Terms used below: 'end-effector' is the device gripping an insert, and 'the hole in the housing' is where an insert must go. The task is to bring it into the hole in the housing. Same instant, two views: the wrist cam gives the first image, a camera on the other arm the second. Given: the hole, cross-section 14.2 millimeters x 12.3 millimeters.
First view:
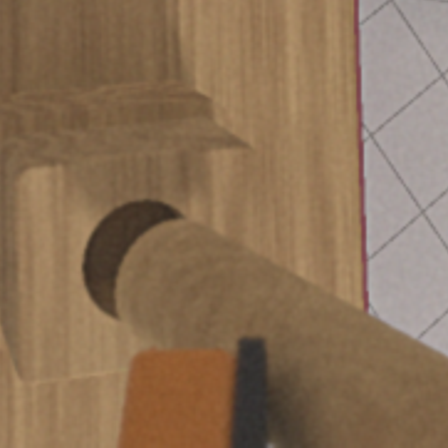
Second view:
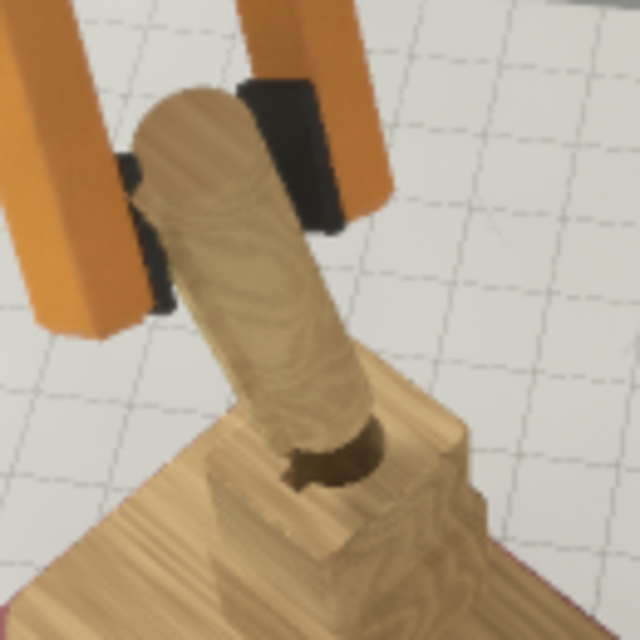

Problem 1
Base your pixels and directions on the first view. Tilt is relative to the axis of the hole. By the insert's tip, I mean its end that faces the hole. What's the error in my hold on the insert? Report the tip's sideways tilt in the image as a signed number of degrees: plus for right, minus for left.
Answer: -10.8°

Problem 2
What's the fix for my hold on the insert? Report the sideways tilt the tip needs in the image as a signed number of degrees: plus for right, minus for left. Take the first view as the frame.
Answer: 10.8°

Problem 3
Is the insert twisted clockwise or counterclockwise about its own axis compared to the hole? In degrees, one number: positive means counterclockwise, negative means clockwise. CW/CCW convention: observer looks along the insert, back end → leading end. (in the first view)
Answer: -2.3

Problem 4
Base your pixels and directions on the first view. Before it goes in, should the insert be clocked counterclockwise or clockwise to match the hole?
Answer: counterclockwise

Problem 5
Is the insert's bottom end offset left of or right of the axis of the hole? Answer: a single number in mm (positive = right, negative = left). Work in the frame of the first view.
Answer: 1.3
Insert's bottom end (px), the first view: [174, 283]
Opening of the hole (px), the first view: [141, 261]
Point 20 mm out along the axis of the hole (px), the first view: [184, 316]
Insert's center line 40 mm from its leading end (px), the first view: [390, 424]
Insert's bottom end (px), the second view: [321, 404]
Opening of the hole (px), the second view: [335, 443]
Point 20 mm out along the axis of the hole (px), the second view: [322, 344]
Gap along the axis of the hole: 9.7 mm
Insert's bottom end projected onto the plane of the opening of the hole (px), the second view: [328, 450]
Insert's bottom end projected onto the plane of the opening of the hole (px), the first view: [153, 259]

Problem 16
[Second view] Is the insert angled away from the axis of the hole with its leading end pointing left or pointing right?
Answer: Right
